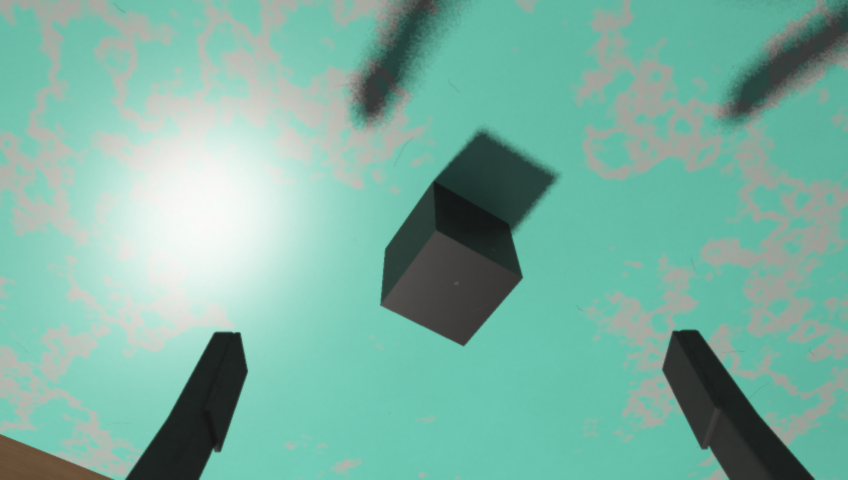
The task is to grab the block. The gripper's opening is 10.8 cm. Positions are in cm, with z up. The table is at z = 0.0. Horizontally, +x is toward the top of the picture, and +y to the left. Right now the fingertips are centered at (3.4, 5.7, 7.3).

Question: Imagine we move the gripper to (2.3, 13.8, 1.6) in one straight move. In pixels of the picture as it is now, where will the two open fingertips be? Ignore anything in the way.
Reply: (49, 266) and (365, 265)

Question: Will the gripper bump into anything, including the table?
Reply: Yes
